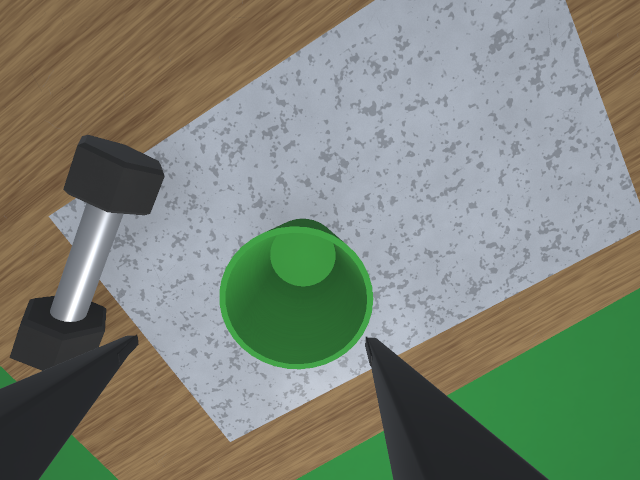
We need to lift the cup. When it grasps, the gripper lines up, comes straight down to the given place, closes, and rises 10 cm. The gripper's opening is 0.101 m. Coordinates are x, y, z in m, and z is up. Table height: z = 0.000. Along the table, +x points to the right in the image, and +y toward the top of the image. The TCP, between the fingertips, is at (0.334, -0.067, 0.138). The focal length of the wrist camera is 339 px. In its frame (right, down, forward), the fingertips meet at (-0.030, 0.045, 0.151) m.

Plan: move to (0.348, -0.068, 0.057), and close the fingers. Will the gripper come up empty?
No.
